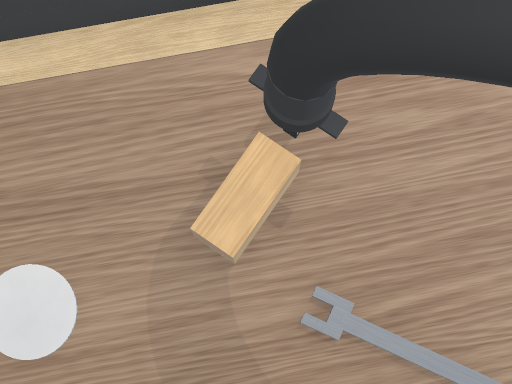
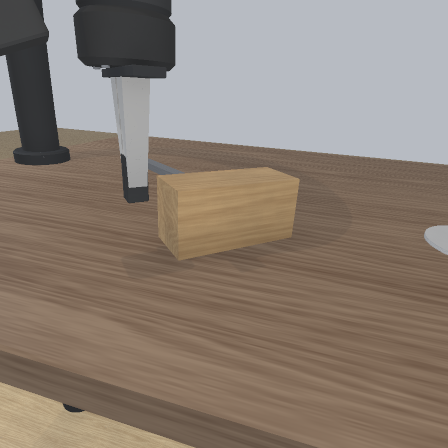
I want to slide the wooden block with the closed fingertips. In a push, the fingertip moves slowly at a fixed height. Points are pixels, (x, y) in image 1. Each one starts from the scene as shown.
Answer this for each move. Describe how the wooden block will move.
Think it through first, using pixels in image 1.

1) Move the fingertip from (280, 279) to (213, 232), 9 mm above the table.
Center of mass: (246, 199)
Looking along the push, its line passes 47 mm left of the center of mass.
Pushing on the left turns it clockwise.
Answer: It slides, and turns clockwise by about 35° (seen from above).

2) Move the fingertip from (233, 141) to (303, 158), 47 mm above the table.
Center of mass: (246, 199)
Looking along the push, its line passes 53 mm left of the center of mass.
Pushing on the left turns it clockwise.
Answer: It slides, and turns clockwise by about 40° (seen from above).

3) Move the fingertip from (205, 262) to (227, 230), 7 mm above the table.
Center of mass: (246, 199)
The line of the push goes through the center of mass.
That leaves almost no lever to turn it.
Answer: It slides along with almost no turn.

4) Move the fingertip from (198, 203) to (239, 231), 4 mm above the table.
Center of mass: (246, 199)
Looking along the push, its line passes 29 mm right of the center of mass.
Pushing on the right turns it counterclockwise.
Answer: It slides, and turns counterclockwise by about 40° (seen from above).

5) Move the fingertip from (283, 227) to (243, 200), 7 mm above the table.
Center of mass: (246, 199)
The line of the push goes through the center of mass.
That leaves almost no lever to turn it.
Answer: It slides along with almost no turn.
